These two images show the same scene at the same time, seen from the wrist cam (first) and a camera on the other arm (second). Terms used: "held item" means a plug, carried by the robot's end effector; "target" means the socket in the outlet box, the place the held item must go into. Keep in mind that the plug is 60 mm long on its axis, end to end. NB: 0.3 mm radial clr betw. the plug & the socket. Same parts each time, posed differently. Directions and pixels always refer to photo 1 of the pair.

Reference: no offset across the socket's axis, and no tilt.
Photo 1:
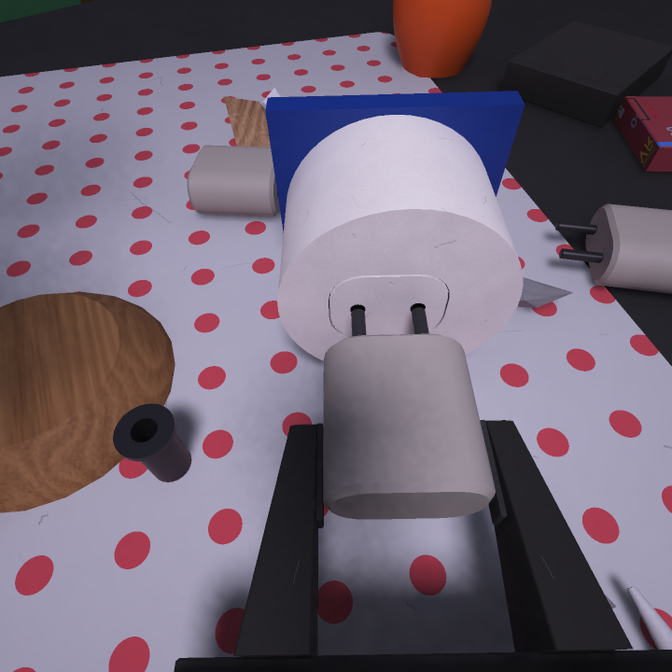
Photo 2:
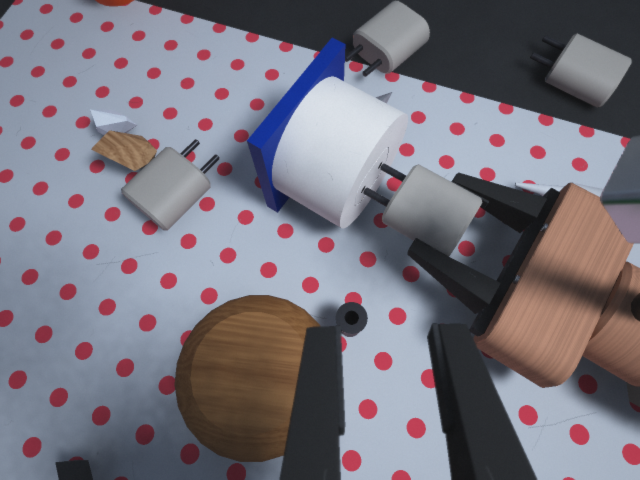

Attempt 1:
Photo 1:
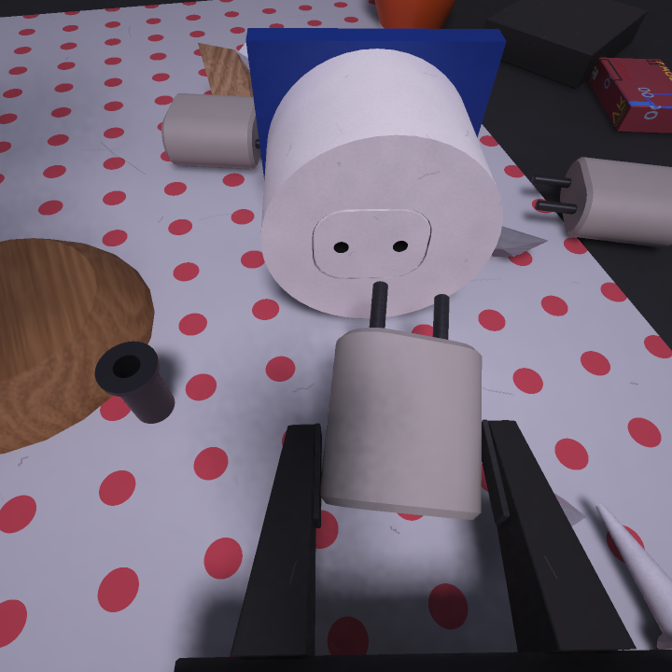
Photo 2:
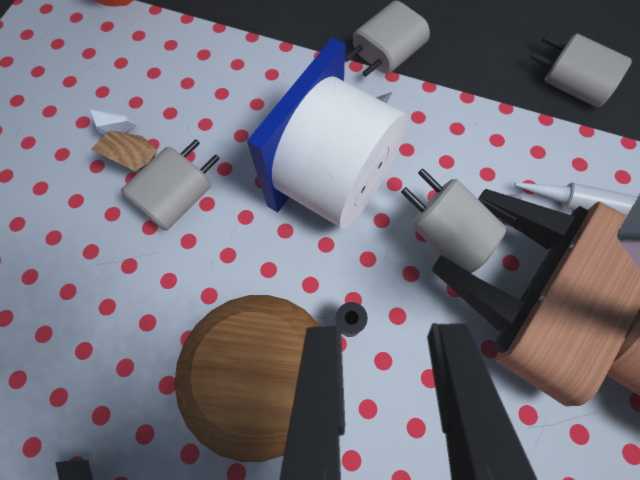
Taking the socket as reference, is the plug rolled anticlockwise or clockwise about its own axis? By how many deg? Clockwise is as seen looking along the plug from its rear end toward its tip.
13 degrees clockwise
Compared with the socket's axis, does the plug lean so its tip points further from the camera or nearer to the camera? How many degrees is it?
14 degrees nearer
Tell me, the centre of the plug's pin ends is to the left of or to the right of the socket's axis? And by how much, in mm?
10 mm right
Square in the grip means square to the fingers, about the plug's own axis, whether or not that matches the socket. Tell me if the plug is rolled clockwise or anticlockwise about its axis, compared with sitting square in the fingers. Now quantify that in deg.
15 degrees clockwise
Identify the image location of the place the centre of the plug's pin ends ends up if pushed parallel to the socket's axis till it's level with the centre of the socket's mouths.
(402, 239)
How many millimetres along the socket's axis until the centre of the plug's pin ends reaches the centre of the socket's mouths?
21 mm

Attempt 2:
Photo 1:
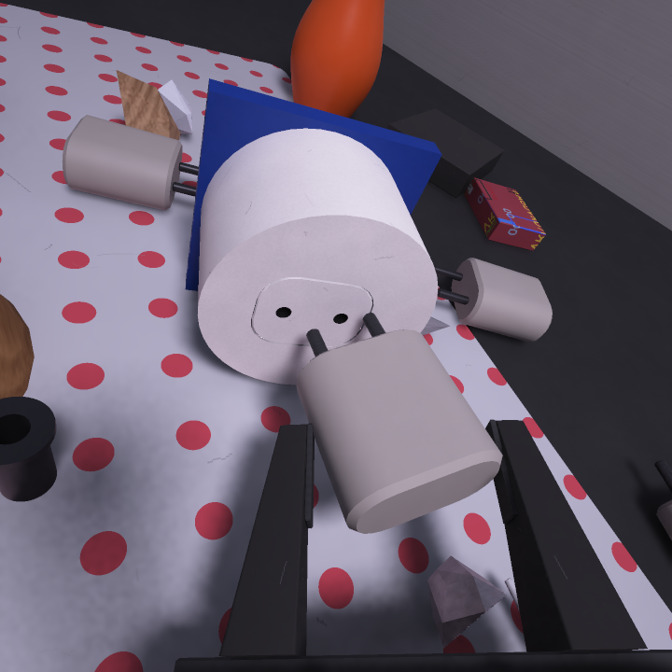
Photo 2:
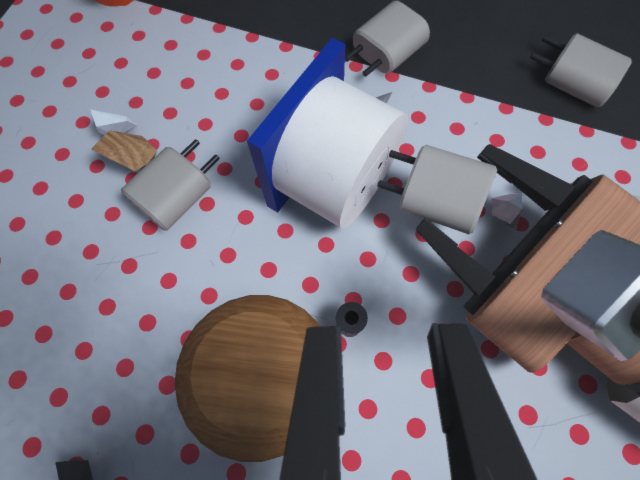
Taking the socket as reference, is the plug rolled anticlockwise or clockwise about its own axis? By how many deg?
21 degrees anticlockwise
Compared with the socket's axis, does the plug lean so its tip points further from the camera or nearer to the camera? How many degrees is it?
1 degree further
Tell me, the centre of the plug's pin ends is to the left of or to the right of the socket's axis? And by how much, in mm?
8 mm right
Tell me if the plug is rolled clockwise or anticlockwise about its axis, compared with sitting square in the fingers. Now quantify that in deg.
1 degree anticlockwise
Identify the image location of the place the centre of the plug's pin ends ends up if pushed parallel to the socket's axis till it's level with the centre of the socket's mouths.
(339, 317)
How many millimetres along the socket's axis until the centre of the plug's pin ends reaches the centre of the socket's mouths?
3 mm

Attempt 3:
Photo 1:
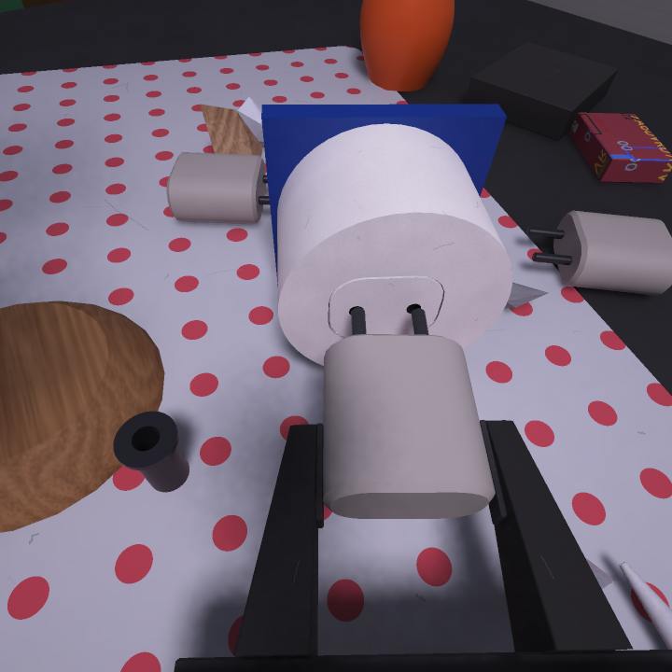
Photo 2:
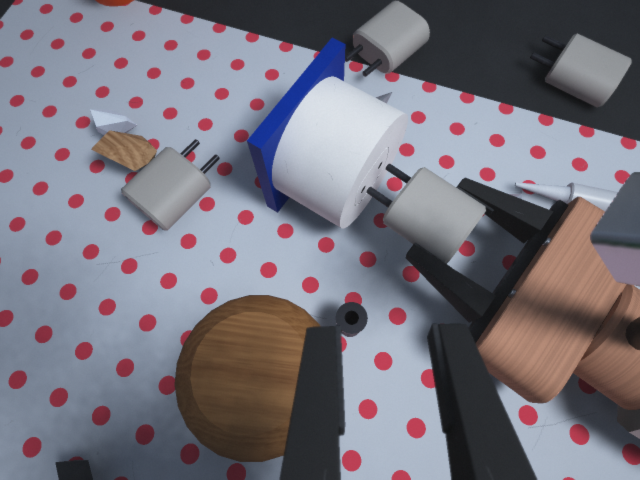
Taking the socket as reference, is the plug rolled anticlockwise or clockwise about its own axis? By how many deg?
0 degrees
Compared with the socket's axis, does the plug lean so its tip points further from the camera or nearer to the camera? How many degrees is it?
0 degrees
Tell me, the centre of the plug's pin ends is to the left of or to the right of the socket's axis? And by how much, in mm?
1 mm right
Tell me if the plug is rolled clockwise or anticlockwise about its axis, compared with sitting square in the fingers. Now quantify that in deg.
3 degrees clockwise
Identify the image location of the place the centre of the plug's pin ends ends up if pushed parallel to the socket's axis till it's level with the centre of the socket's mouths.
(386, 302)
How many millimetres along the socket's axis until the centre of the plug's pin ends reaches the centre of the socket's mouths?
4 mm
